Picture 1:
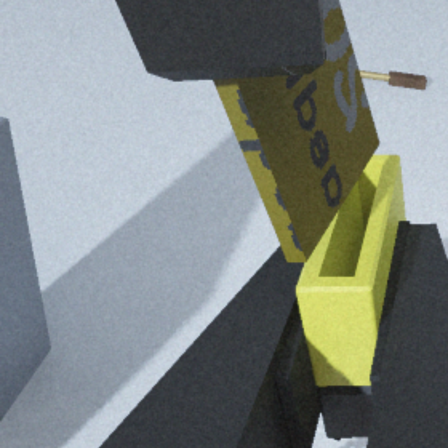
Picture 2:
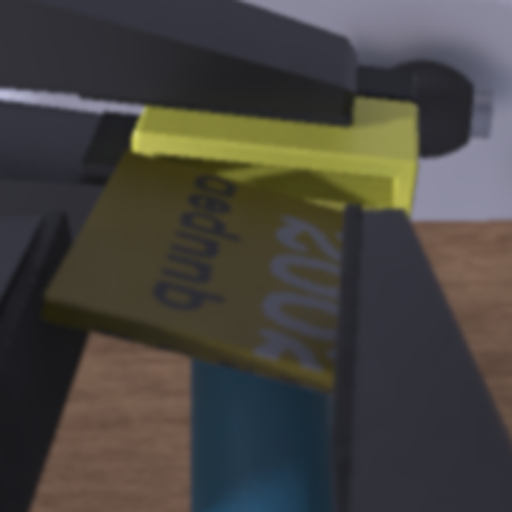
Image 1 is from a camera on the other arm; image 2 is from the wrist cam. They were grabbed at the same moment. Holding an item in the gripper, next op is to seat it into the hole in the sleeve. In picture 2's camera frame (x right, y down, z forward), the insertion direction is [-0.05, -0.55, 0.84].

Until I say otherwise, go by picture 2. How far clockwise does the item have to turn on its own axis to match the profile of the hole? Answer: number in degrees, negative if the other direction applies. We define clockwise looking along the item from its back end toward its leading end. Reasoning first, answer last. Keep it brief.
Across its leading end, its midline runs from (125, 157) to (353, 222)
Matched to the hole, that would run from (122, 177) to (357, 203)
So it's rolled about 11° clockwise
So: -11

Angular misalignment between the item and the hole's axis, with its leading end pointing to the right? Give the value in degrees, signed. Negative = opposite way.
2

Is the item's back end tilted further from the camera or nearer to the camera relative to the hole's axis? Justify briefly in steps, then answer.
If it were straight, the item would be seen about 32° from end-on
It's seen about 24° from end-on
Its back end leans 32 - 24 = 8° nearer to the camera, so its leading end points further from the camera
So: nearer

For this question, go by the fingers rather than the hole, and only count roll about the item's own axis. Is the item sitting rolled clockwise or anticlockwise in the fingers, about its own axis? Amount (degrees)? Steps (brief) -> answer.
Across its leading end, its midline runs from (125, 157) to (353, 222)
Square in the fingers, that would run from (123, 193) to (358, 187)
So it's rolled about 19° clockwise
So: clockwise, 19°

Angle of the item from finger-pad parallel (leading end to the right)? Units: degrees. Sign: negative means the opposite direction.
-1
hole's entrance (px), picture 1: (354, 211)
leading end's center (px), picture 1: (339, 197)
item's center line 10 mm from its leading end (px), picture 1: (312, 117)
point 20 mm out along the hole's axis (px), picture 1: (332, 47)
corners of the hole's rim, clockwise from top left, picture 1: (355, 160), (383, 159), (354, 276), (317, 277)
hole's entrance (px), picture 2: (276, 180)
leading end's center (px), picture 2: (241, 190)
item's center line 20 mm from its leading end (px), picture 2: (216, 278)
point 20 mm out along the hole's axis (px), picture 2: (258, 293)
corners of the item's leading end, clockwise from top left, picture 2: (127, 148), (356, 214), (350, 231), (122, 166)
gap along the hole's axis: 3.8 mm
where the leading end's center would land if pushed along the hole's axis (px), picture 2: (245, 171)
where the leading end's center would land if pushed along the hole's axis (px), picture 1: (344, 226)
